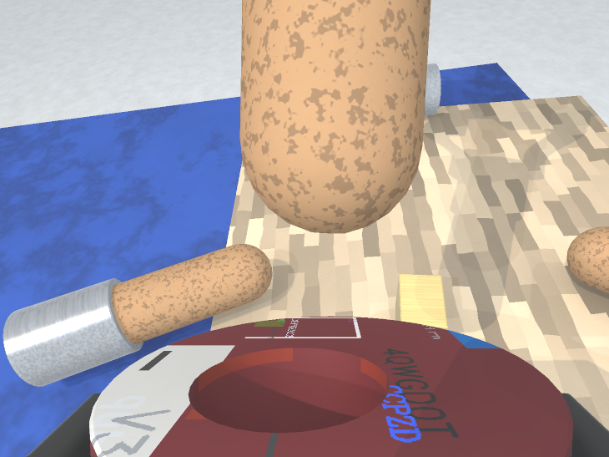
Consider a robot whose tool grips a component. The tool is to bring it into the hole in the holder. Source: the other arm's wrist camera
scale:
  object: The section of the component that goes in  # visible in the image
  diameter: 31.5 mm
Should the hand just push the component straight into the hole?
Not yet. Swing the component's rear end 2.1° left, pivoting on its tip. Shift the component 6.6 mm left and 2.2 mm towards the camera. Then push it straight in.

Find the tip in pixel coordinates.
(328, 232)

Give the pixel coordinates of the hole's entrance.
(291, 379)

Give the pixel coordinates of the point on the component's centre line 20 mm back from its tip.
(332, 118)

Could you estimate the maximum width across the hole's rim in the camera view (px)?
201

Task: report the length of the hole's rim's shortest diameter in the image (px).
84

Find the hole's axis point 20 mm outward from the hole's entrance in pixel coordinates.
(290, 268)

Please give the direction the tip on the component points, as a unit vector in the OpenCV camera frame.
[-0.04, 1.00, 0.09]

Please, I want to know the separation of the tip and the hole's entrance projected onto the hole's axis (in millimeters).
26.1

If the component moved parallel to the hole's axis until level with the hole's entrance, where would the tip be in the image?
(328, 373)
